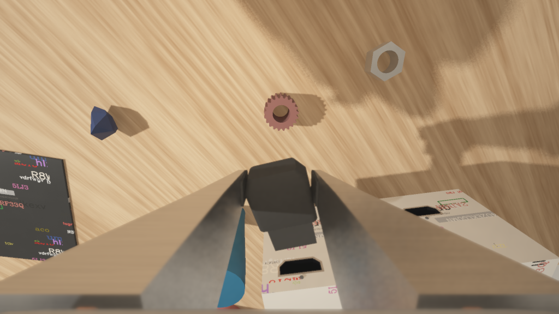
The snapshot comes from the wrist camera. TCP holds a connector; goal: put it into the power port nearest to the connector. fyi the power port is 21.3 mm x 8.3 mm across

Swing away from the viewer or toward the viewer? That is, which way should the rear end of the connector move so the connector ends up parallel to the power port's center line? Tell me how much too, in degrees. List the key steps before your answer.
Tip at (295, 240)
30 mm back along its center line: (281, 196)
If it were straight, that would be at (289, 189)
The difference has a component of 5.1 px toward the viewer
At about 1.19 px/mm, that's 5.1 / 1.19 = 4.3 mm
Its rear end leans asin(4.3 / 30) = 8° that way, so its tip points away from the viewer
Final answer: Away, 8°

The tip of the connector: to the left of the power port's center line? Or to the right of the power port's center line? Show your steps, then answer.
Tip at (295, 240), power port at (299, 265)
Gap along the axis ≈ 14.4 mm
Pushed straight in, it lands at (297, 262)
Its miss has a component of 1.6 px to the left
Scale that way ≈ 1.91 px/mm
Offset = 1.6 / 1.91 = 0.8 mm
Final answer: Left

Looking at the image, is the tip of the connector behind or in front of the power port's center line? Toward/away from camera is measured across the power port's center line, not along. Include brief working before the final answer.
Tip at (295, 240), power port at (299, 265)
Gap along the axis ≈ 14.4 mm
Pushed straight in, it lands at (297, 262)
Its miss has a component of 4.1 px away from the viewer
Scale that way ≈ 1.56 px/mm
Offset = 4.1 / 1.56 = 2.6 mm
Final answer: Behind

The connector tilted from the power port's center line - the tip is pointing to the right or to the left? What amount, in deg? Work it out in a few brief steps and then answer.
Tip at (295, 240)
30 mm back along its center line: (281, 196)
If it were straight, that would be at (289, 189)
The difference has a component of 8.5 px to the left
At about 2.24 px/mm, that's 8.5 / 2.24 = 3.8 mm
Its rear end leans asin(3.8 / 30) = 7° that way, so its tip points to the right
Final answer: Right, 7°

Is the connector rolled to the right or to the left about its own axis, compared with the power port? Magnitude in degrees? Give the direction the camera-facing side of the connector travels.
Left, 2°
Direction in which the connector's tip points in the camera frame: [0.24, 0.83, 0.51]
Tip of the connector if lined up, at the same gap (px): (297, 244)
